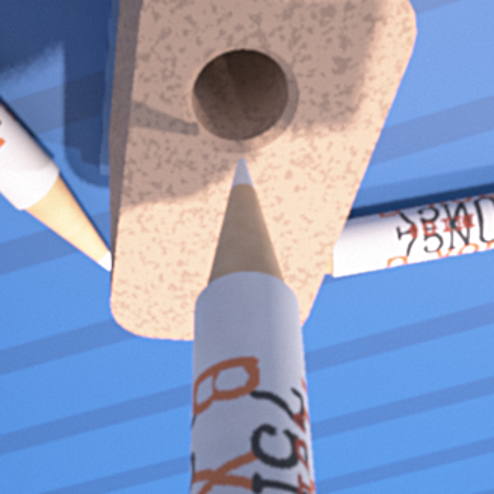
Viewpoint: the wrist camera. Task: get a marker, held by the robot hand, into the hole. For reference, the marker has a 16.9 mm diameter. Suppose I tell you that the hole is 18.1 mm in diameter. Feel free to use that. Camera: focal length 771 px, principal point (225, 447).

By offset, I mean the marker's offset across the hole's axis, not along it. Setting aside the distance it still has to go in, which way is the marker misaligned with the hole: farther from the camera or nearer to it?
Farther
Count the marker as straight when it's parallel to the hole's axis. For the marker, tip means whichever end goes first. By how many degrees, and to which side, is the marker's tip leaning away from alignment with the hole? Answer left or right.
5 degrees, right
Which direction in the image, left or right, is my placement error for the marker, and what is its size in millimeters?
Left, 1.8 mm
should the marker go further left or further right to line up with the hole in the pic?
further right
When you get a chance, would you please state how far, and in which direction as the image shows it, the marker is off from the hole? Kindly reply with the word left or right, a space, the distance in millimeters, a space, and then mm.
left 1.8 mm
